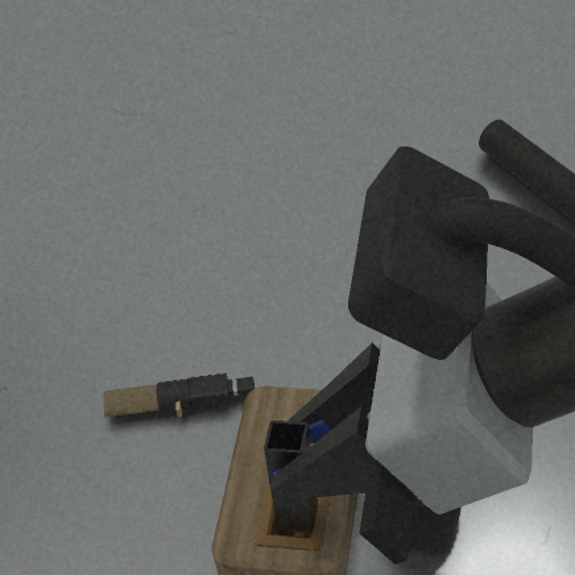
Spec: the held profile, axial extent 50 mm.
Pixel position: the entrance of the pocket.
(292, 517)

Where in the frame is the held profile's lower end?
(297, 516)

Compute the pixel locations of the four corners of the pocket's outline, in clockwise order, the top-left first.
(276, 499), (314, 502), (308, 536), (270, 532)

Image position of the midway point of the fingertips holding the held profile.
(282, 461)

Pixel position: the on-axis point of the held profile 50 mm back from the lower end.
(286, 437)

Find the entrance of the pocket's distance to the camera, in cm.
50.7 cm

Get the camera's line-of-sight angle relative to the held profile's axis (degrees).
37.0 degrees

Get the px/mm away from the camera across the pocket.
2.1

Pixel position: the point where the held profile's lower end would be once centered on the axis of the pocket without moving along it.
(292, 514)

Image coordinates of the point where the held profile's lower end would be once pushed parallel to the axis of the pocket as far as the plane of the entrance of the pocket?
(298, 519)

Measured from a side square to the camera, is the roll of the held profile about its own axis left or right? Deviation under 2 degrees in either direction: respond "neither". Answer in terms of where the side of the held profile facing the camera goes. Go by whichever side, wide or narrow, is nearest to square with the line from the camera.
Left

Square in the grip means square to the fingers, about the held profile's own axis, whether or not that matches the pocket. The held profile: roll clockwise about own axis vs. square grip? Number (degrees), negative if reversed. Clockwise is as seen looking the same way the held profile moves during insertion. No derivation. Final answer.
0.0

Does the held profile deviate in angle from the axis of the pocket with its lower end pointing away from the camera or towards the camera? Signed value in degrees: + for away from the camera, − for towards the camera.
-5.6

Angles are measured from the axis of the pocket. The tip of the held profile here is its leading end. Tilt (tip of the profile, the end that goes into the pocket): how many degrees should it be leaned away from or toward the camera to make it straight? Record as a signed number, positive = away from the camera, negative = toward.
5.6°

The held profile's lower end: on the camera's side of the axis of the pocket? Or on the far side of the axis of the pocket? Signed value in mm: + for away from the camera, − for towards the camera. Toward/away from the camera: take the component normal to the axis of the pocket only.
-1
